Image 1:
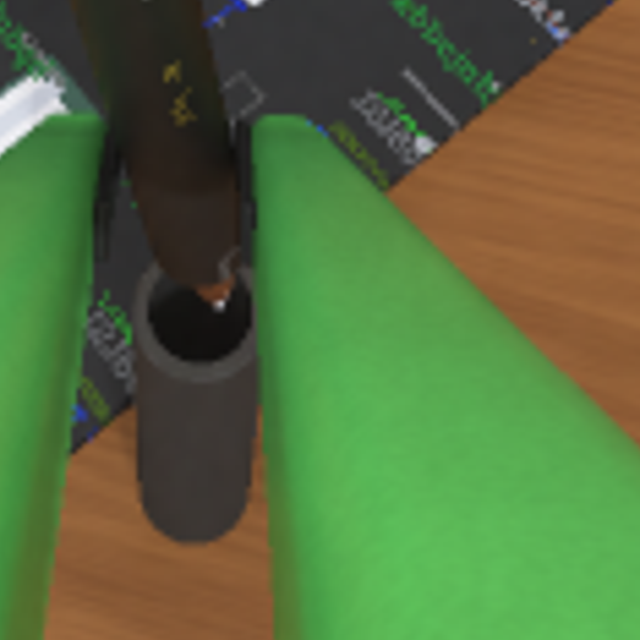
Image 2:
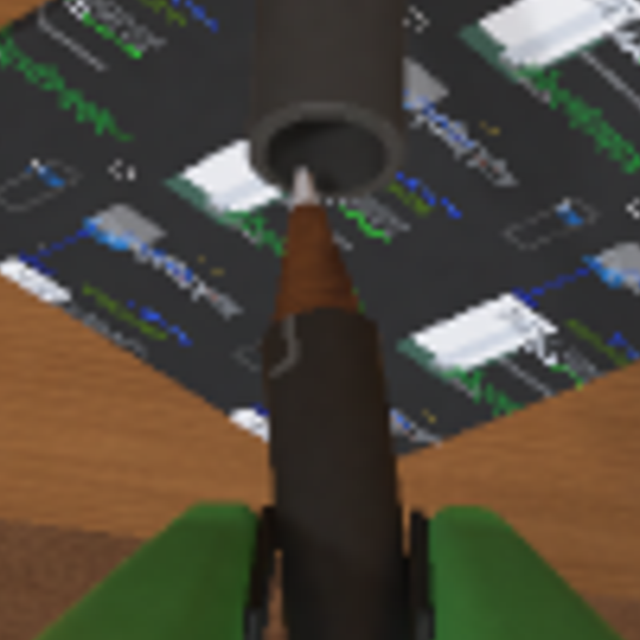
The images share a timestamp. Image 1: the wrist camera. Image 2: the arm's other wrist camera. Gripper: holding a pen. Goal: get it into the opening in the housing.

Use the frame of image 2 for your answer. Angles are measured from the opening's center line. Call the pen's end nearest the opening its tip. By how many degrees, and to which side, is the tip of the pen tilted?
7° to the left

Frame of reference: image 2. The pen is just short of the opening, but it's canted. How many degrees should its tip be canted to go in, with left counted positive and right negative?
-7°

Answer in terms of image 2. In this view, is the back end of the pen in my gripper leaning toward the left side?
No

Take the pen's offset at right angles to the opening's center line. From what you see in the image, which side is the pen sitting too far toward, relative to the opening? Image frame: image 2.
The left

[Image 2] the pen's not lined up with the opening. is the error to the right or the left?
to the left

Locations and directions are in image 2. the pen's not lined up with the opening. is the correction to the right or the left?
to the right
